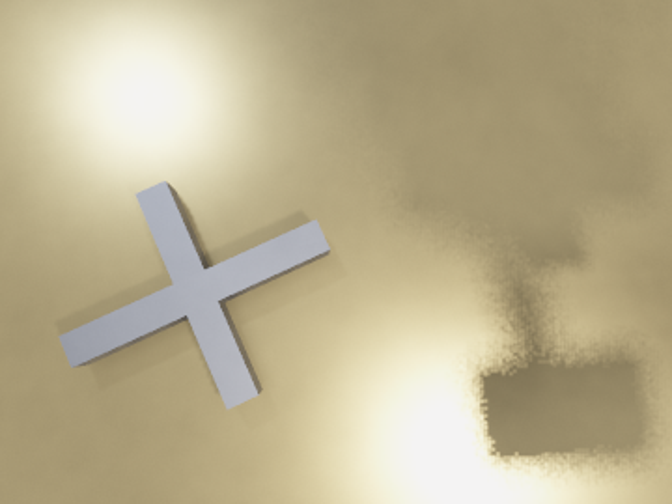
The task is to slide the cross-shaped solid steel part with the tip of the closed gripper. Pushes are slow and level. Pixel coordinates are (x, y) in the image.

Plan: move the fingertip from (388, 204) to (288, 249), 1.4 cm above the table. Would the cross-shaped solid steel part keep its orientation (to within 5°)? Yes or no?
Yes
